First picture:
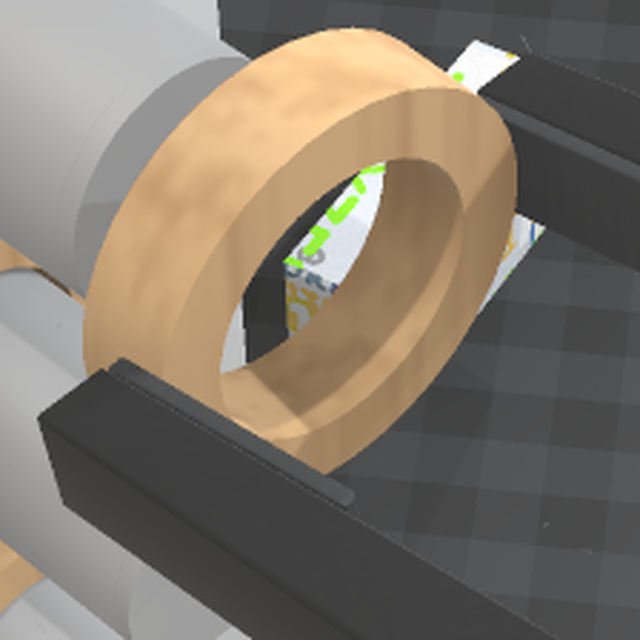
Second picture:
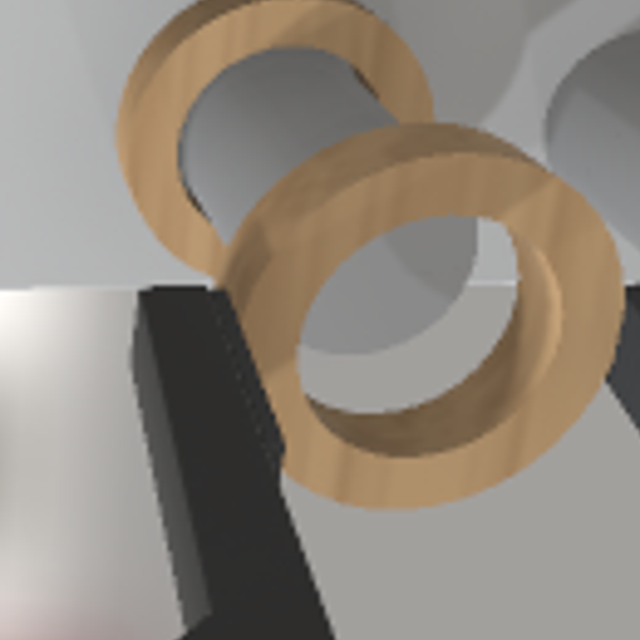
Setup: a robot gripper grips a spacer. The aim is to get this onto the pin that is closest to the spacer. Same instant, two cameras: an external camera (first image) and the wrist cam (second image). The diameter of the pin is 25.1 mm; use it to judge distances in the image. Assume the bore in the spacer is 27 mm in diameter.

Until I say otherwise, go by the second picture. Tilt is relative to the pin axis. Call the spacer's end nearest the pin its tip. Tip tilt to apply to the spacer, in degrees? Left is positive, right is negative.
-4°
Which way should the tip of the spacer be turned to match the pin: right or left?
Right
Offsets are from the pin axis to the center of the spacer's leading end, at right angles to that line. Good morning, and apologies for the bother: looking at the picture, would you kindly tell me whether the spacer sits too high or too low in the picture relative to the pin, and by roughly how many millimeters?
Too low, by 1 mm
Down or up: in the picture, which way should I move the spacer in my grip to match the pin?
up
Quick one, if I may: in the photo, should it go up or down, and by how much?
Up, 1 mm
